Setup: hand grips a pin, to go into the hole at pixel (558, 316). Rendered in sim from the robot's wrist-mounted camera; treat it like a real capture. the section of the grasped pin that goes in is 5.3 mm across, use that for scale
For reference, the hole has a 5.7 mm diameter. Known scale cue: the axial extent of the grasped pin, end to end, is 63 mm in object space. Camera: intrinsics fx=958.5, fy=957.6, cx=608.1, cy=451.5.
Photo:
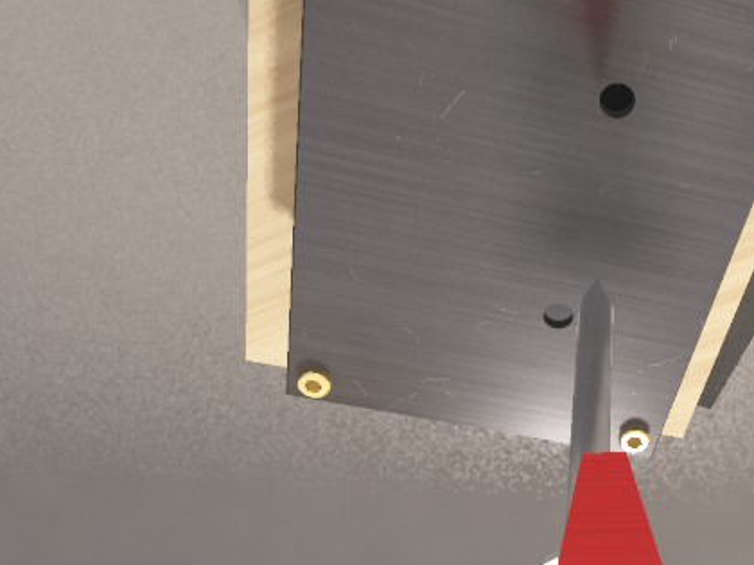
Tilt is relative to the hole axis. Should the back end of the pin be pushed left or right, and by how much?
Right, 2°
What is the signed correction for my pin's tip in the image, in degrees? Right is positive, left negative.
-2°
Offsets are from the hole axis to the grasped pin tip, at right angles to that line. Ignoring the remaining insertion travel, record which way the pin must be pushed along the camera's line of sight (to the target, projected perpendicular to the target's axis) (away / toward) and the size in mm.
Away, 19 mm
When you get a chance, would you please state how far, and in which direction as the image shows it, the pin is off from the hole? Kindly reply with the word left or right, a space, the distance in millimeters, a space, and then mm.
right 7 mm
